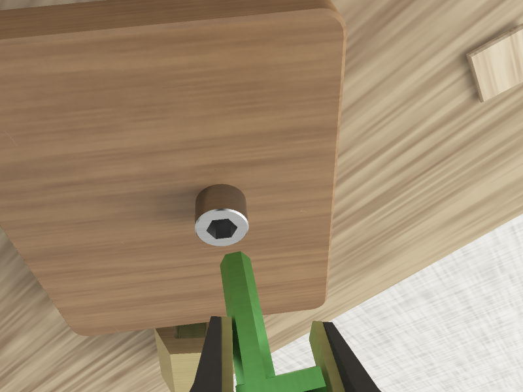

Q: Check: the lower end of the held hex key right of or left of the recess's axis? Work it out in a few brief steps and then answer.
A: Leading end at [234, 260], recess at [221, 229]
Gap along the axis ≈ 11.5 mm
Pushed straight in, it lands at [232, 226]
Its miss has a component of 10.7 px right
Scale that way ≈ 3.75 px/mm
Offset = 10.7 / 3.75 = 2.9 mm
Final answer: Right
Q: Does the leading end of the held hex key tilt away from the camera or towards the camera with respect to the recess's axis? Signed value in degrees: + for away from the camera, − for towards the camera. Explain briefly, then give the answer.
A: If it were straight, the held hex key would be seen about 51° from end-on
It's seen about 48° from end-on
Its rear end leans 51 - 48 = 3° towards the camera, so its leading end points away from the camera
Final answer: 3
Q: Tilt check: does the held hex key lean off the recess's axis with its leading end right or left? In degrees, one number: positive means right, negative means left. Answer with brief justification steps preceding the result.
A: Leading end at [234, 260]
30 mm back along its center line: [255, 374]
If it were straight, that would be at [242, 379]
The difference has a component of 12.7 px right
At about 5.14 px/mm, that's 12.7 / 5.14 = 2.5 mm
Its rear end leans asin(2.5 / 30) = 5° that way, so its leading end points left
Final answer: -5
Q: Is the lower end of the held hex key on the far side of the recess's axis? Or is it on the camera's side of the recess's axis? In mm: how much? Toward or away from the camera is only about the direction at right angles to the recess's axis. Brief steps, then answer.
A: Leading end at [234, 260], recess at [221, 229]
Gap along the axis ≈ 11.5 mm
Pushed straight in, it lands at [232, 226]
Its miss has a component of 1.5 px towards the camera
Scale that way ≈ 2.59 px/mm
Offset = 1.5 / 2.59 = 0.6 mm
Final answer: Camera's side, 0.6 mm
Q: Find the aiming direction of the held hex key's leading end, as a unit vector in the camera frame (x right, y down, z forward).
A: [-0.18, -0.63, 0.76]
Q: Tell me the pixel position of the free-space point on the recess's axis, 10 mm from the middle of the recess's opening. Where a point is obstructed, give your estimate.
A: [223, 257]
